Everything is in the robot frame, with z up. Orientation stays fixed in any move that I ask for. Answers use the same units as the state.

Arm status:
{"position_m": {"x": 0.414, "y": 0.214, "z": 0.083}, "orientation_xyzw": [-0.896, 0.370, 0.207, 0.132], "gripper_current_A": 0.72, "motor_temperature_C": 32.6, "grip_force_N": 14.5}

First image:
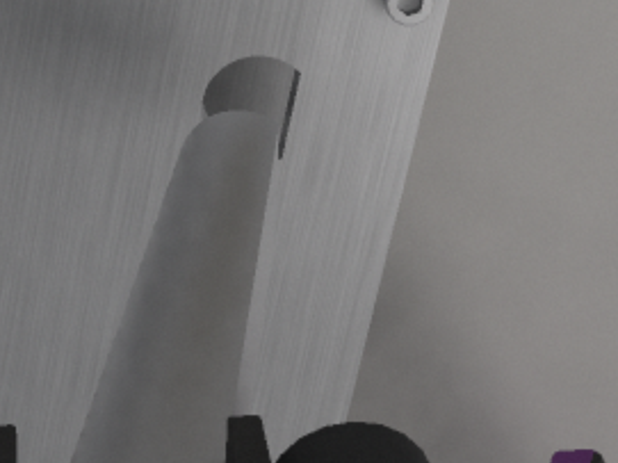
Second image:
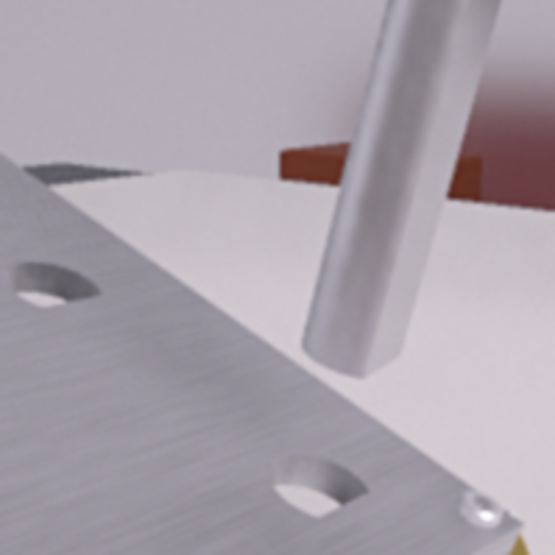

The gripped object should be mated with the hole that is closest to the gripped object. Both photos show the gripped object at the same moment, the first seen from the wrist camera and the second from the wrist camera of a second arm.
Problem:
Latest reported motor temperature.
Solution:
32.6 C
